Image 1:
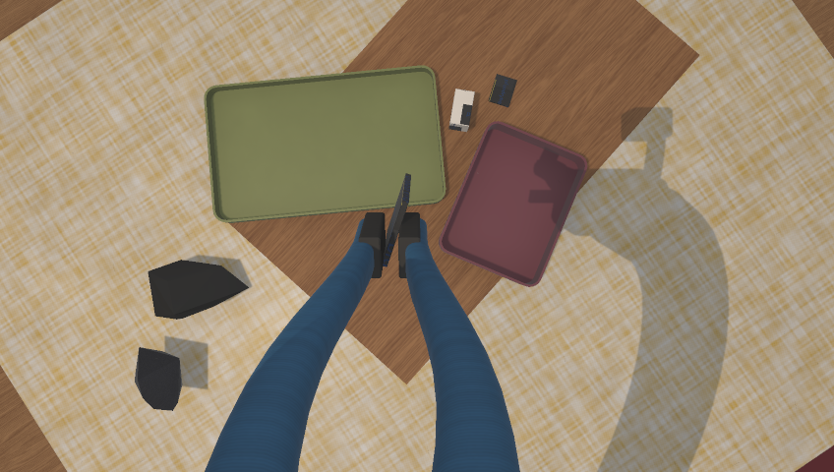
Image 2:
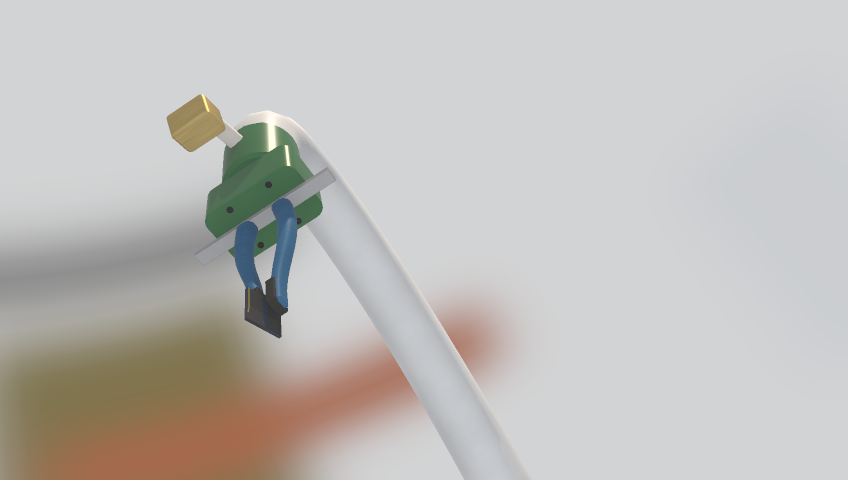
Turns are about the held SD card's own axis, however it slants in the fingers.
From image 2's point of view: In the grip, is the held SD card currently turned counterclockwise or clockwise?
Counterclockwise
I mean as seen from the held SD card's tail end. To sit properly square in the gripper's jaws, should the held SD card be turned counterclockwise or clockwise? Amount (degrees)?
18° counterclockwise
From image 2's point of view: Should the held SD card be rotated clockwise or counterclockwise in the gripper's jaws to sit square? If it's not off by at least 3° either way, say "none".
Clockwise
